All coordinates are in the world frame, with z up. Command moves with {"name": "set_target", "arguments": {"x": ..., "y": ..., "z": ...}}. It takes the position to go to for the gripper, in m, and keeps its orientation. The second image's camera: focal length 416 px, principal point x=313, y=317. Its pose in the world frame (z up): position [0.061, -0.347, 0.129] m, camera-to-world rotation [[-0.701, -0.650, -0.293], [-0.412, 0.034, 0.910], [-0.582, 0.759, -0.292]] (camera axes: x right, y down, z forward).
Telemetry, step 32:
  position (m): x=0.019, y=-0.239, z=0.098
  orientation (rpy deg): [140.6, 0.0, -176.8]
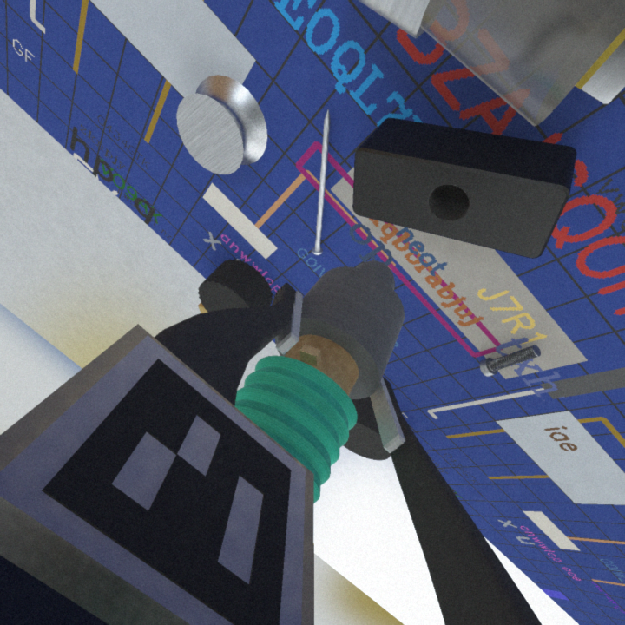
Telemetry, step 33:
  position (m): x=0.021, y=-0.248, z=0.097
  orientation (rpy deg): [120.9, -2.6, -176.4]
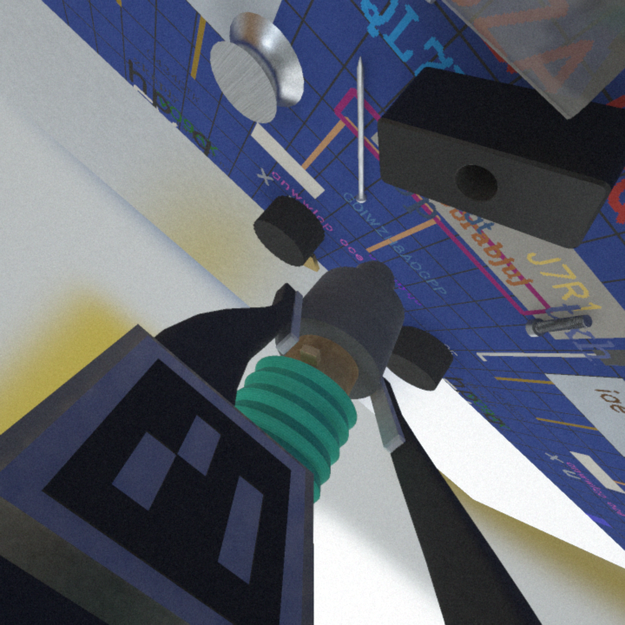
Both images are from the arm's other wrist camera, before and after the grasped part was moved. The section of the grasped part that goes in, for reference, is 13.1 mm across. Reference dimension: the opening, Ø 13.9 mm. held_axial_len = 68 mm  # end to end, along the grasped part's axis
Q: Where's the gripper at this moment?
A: x=0.021, y=-0.248, z=0.097
